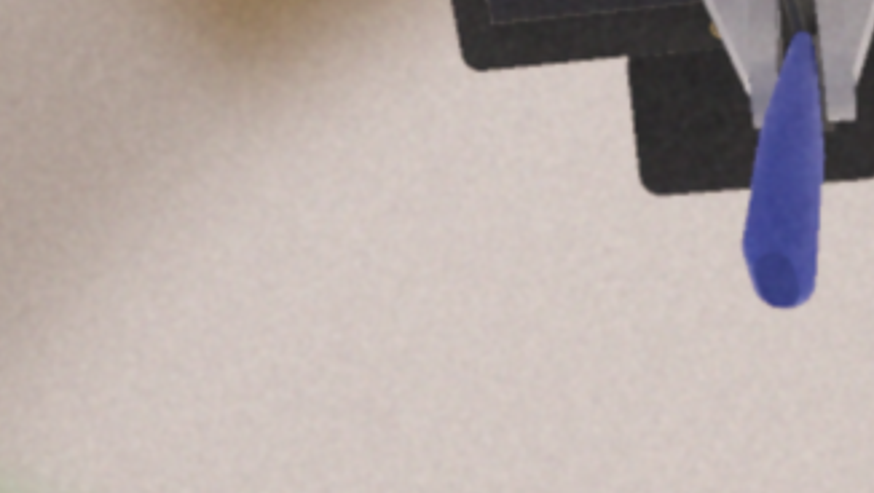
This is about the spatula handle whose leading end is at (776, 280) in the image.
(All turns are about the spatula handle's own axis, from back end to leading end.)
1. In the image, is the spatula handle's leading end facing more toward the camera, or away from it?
Toward
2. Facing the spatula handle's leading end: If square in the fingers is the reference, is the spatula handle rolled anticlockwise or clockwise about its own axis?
Anticlockwise
